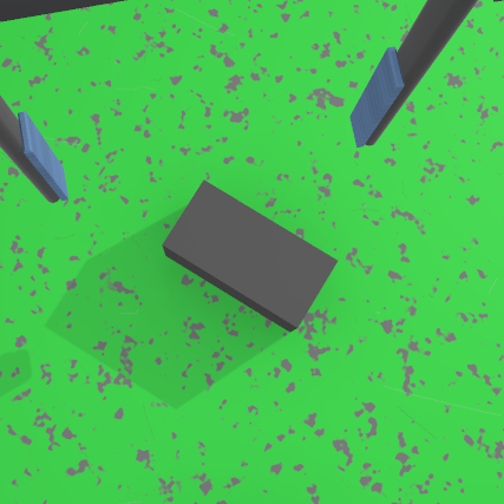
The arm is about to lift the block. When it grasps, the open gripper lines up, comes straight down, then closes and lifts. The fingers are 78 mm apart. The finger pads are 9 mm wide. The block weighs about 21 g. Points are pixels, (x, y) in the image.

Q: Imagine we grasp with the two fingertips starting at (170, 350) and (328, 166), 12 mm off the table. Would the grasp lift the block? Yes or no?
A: Yes
